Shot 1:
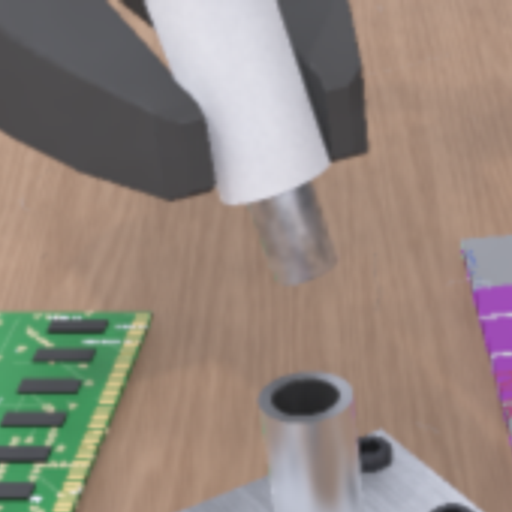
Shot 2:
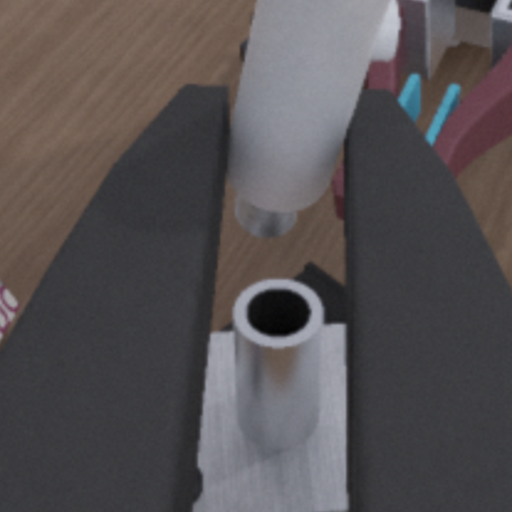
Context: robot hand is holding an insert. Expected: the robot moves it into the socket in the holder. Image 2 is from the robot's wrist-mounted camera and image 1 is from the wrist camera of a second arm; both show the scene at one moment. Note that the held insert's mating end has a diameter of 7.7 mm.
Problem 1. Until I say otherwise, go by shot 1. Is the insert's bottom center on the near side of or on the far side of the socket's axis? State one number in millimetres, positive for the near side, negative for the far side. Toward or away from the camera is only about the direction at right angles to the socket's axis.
1
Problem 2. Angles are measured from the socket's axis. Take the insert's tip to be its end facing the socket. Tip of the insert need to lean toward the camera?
No
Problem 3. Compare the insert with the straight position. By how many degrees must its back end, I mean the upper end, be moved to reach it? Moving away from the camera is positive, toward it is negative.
-11.1°
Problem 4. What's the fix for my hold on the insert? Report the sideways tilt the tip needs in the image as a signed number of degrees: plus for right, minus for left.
-13.6°
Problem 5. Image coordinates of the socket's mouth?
[305, 396]
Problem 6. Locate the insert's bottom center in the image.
[307, 271]
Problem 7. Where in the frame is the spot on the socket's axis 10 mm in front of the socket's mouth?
[296, 321]
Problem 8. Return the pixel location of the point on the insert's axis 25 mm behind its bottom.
[223, 36]
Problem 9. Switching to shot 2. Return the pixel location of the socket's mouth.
[278, 312]
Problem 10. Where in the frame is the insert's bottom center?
[265, 211]
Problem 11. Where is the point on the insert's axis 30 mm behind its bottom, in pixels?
[306, 59]
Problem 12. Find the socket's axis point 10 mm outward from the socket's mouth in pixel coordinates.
[278, 256]
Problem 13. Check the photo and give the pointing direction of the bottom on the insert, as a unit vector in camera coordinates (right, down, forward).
[-0.16, 0.64, 0.76]
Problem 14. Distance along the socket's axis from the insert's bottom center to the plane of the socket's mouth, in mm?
16 mm
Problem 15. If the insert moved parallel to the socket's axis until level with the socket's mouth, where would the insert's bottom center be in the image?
[265, 304]
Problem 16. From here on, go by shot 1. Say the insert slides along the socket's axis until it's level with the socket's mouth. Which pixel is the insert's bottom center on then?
[322, 397]
